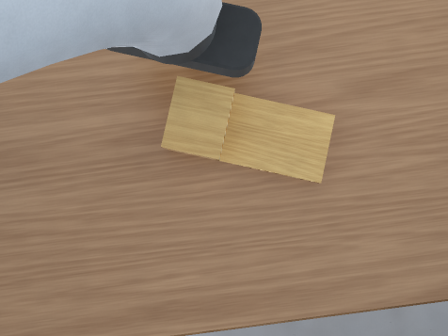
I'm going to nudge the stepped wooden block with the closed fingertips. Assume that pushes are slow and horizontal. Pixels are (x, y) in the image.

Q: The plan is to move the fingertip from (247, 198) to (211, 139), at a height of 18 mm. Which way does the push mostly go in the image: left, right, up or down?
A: up

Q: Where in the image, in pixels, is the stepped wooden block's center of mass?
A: (231, 127)

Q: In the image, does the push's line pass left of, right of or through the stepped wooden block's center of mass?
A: Left of it

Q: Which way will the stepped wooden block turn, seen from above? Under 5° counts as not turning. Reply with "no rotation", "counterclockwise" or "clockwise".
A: clockwise
